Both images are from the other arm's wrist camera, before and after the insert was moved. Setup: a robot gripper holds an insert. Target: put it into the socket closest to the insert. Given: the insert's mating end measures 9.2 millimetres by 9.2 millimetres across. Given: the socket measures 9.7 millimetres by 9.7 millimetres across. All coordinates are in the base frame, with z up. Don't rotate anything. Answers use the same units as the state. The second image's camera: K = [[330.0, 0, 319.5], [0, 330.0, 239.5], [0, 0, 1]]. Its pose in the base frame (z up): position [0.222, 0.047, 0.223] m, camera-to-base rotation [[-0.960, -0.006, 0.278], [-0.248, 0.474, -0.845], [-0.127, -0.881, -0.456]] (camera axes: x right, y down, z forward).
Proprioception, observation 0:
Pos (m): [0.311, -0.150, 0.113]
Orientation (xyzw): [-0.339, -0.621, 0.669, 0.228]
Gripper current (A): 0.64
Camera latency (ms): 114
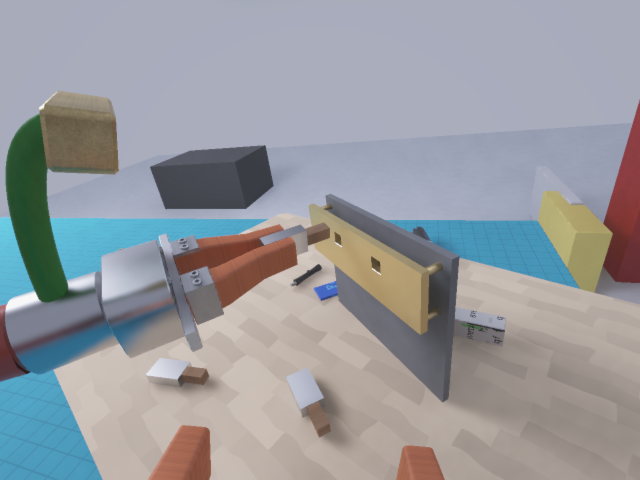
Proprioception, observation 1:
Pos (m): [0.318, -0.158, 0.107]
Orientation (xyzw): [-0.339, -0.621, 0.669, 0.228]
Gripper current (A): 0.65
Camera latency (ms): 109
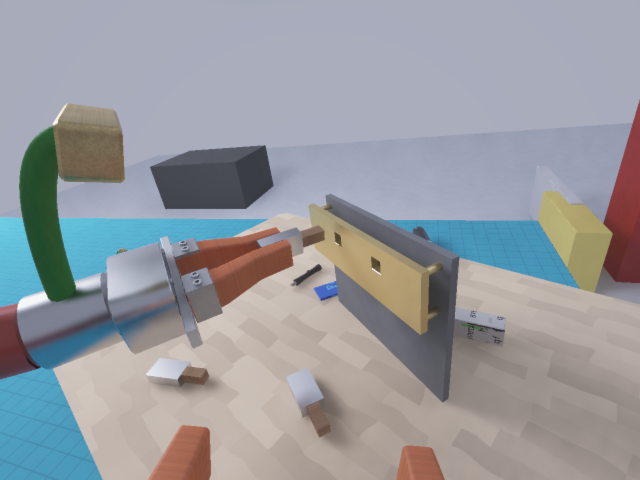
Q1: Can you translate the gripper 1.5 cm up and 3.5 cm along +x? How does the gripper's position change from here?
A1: [0.035, 0.000, 0.015]
